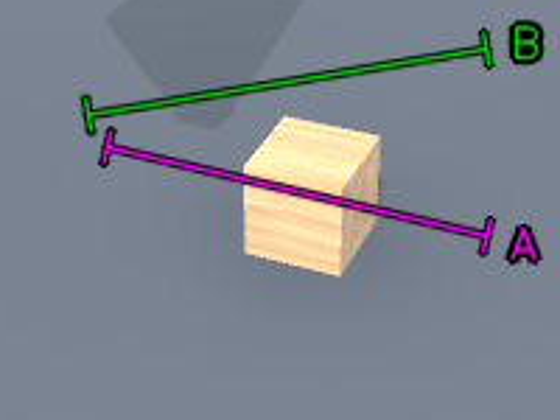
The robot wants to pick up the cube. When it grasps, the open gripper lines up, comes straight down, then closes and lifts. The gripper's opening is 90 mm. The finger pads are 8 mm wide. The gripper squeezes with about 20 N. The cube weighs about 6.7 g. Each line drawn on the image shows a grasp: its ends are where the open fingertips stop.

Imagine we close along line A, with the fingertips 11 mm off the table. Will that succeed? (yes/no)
yes
